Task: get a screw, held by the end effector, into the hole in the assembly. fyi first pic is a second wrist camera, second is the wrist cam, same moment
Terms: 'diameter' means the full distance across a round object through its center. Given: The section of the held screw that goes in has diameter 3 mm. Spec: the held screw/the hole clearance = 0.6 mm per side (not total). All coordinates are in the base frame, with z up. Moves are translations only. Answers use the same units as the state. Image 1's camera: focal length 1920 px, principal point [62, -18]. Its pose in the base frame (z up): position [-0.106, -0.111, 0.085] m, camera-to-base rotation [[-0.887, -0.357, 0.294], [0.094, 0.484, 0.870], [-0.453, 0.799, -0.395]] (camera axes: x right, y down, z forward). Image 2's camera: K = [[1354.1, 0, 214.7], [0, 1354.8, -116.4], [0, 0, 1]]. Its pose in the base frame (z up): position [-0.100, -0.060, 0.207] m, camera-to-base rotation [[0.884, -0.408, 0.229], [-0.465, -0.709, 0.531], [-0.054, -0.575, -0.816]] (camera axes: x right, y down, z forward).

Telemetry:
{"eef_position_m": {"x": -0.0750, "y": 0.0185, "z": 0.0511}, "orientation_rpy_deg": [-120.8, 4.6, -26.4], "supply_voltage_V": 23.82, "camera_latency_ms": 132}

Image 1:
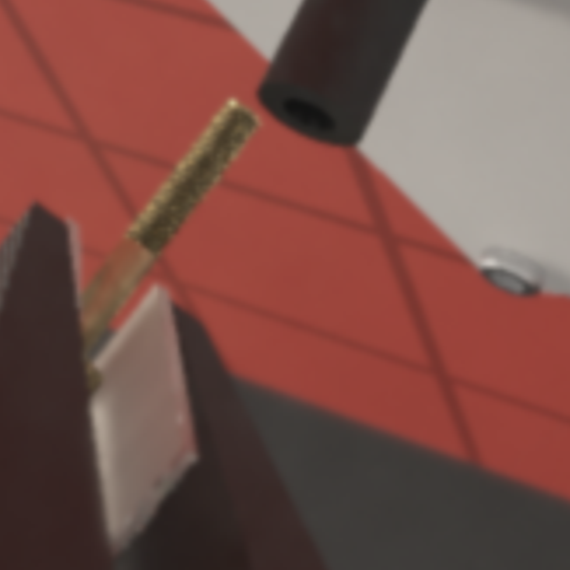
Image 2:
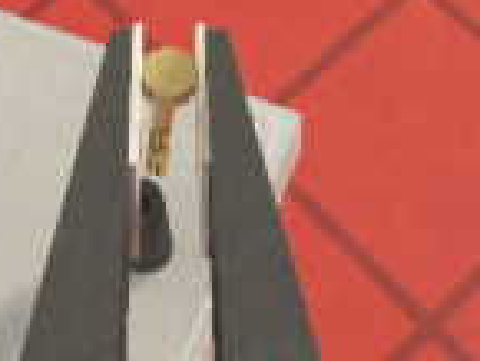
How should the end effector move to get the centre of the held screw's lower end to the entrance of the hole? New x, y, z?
{"x": -0.0798, "y": 0.0153, "z": 0.0507}
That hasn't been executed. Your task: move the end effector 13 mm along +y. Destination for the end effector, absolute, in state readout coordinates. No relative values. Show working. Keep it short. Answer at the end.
Now at {"x": -0.0750, "y": 0.0185, "z": 0.0511}
Move by {"x": 0.0000, "y": 0.0130, "z": 0.0000}
x: -0.0750 + 0.0000 = -0.0750
y: 0.0185 + 0.0130 = 0.0315
z: 0.0511 + 0.0000 = 0.0511
=> {"x": -0.0750, "y": 0.0315, "z": 0.0511}
